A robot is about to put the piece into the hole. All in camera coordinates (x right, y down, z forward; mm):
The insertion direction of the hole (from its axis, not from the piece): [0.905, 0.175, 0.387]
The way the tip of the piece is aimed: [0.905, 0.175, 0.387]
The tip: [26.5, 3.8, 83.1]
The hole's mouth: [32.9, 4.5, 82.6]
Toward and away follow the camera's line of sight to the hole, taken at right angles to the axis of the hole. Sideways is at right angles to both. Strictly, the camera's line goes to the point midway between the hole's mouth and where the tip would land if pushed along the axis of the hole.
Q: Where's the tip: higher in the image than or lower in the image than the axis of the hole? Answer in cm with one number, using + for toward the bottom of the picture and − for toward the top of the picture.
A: 0.1

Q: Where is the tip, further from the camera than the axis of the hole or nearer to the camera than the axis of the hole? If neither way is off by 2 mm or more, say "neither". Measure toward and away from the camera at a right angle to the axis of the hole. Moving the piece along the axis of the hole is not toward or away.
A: further

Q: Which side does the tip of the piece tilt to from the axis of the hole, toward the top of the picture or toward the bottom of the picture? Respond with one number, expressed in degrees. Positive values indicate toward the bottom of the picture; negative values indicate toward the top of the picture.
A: 0
